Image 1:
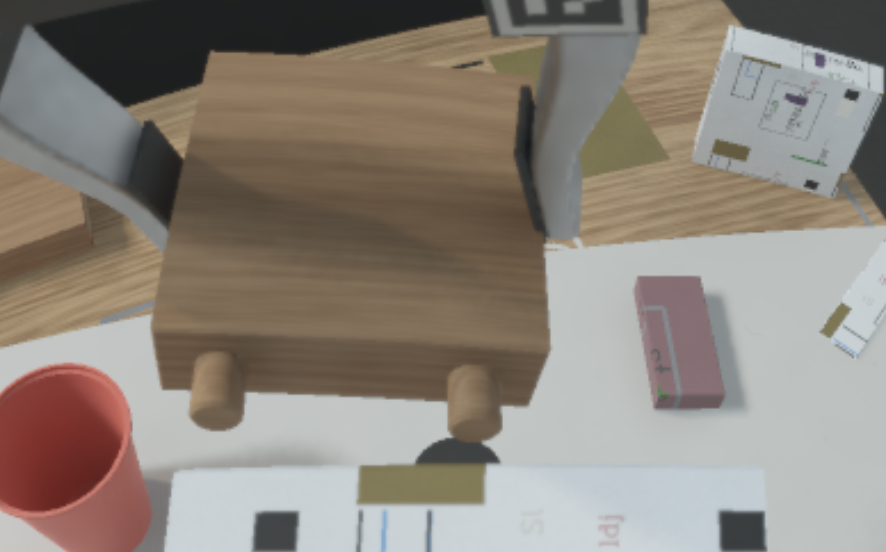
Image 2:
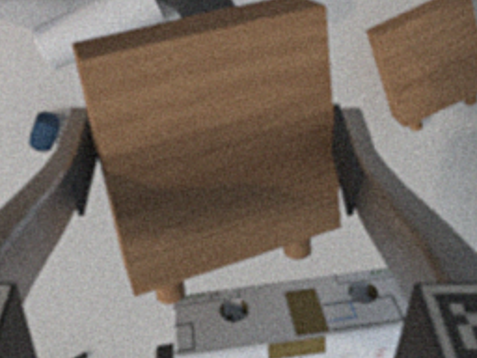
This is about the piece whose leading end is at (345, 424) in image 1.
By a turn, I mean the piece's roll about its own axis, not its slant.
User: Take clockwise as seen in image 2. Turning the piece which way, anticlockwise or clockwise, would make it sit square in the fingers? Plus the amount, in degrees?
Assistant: clockwise, 19 deg

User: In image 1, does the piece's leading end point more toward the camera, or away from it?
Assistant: toward

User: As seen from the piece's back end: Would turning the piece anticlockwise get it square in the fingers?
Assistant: no
